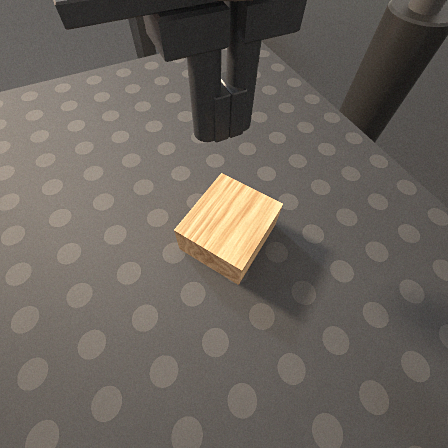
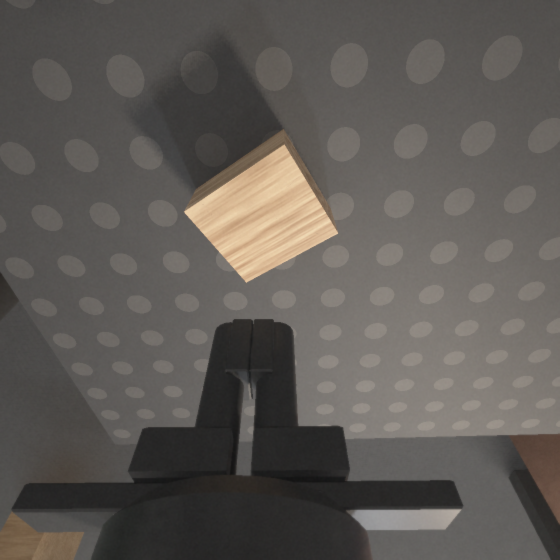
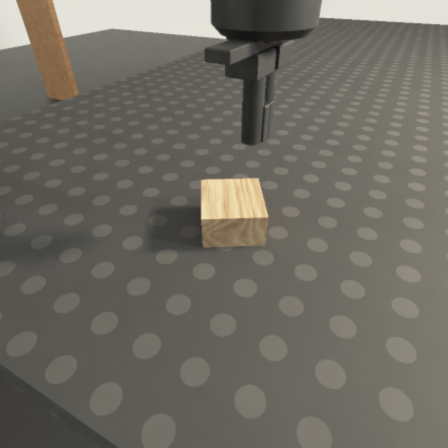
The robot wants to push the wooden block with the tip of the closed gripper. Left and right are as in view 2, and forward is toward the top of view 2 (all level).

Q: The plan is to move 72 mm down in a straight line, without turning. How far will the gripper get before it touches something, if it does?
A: About 56 mm
